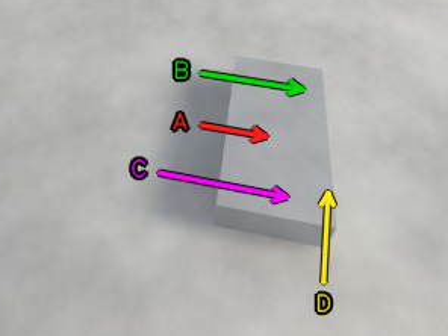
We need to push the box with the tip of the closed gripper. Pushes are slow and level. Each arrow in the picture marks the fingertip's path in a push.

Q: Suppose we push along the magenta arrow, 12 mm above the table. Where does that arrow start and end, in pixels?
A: From (159, 172) to (285, 197)

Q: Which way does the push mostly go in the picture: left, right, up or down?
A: right

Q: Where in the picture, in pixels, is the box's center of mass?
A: (273, 137)

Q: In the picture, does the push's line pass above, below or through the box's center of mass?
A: Below it

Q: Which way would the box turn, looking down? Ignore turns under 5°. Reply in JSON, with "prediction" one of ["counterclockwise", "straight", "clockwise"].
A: {"prediction": "counterclockwise"}
